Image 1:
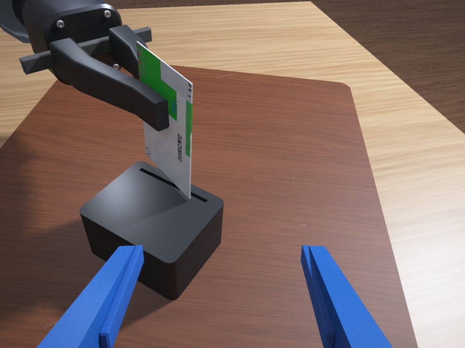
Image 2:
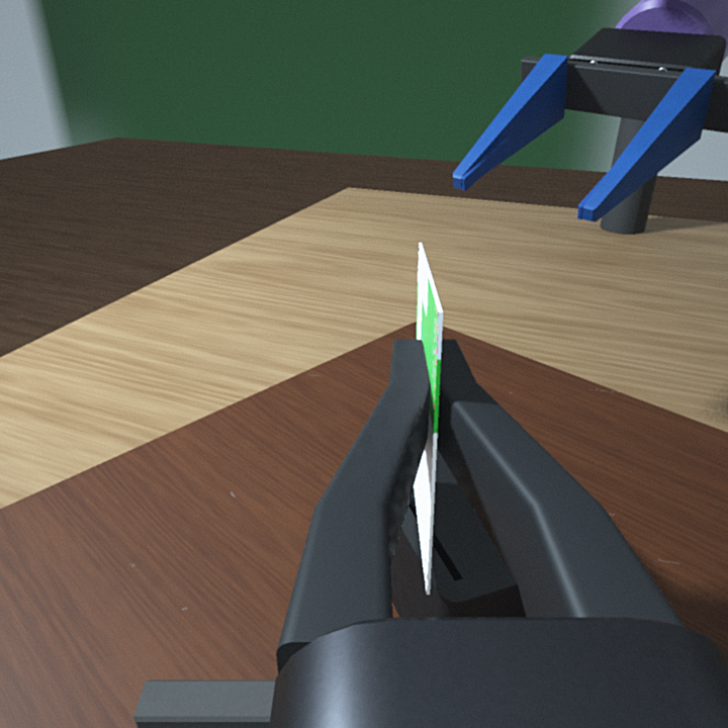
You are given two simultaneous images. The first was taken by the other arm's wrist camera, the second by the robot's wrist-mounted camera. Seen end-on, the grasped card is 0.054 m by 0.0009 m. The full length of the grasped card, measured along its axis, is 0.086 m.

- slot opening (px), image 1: (172, 184)
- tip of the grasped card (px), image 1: (167, 175)
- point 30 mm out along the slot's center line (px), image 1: (170, 150)
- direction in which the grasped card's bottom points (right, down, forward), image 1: [-0.09, 0.72, 0.69]
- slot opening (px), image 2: (420, 517)
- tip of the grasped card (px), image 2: (420, 528)
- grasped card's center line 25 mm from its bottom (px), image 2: (422, 465)
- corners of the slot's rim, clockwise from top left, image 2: (385, 469), (392, 467), (463, 578), (454, 581)
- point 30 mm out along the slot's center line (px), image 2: (424, 444)
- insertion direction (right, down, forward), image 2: [0.00, 0.88, 0.48]
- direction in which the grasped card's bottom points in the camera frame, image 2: [0.02, 0.89, 0.45]
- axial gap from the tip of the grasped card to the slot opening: 2.5 mm
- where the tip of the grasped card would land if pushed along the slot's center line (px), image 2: (419, 534)
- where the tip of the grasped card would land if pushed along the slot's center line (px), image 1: (167, 178)
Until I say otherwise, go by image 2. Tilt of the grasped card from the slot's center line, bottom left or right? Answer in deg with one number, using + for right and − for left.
1
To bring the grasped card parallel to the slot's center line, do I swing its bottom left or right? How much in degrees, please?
1 degree left
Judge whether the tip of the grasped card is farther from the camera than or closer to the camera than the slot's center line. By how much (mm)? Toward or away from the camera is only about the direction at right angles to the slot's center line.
7.6 mm closer
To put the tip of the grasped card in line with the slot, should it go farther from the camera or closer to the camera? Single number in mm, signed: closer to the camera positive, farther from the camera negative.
-7.6
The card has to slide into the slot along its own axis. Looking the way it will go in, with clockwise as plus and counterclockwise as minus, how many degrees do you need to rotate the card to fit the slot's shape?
-20°
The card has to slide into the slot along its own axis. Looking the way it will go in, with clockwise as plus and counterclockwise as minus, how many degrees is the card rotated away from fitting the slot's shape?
+20°
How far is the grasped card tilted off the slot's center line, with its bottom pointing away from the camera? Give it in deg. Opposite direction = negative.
-1
